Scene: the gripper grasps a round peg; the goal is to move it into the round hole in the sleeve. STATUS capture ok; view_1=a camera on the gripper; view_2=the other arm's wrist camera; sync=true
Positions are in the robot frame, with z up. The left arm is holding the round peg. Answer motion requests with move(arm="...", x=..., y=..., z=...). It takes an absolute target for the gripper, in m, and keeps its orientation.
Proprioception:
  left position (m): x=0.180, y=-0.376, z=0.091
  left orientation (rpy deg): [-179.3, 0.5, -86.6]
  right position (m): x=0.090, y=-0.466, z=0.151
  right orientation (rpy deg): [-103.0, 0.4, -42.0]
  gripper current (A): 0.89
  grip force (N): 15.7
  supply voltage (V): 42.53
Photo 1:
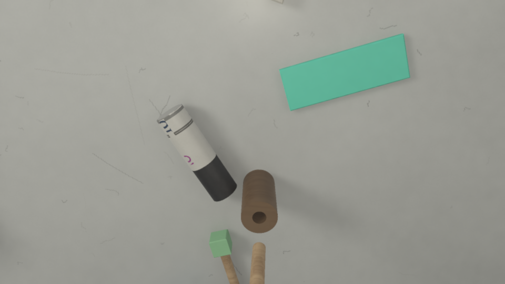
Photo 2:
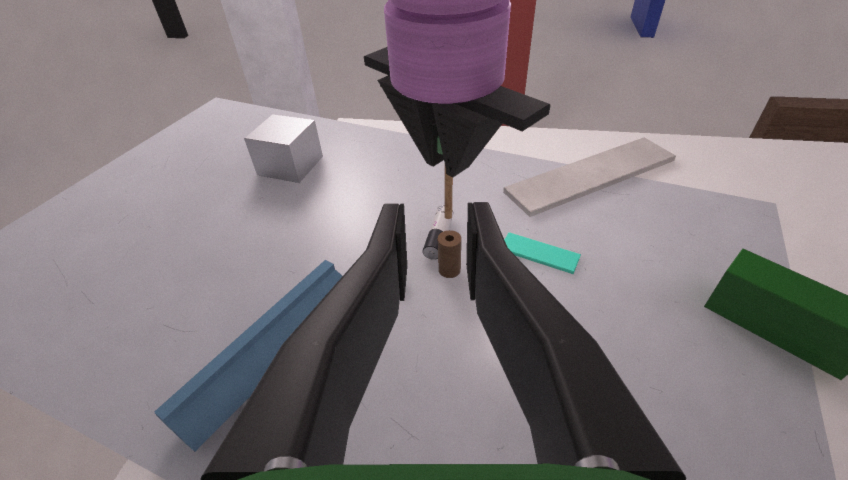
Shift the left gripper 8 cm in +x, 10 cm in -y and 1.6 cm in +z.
move(arm="left", x=0.260, y=-0.476, z=0.107)
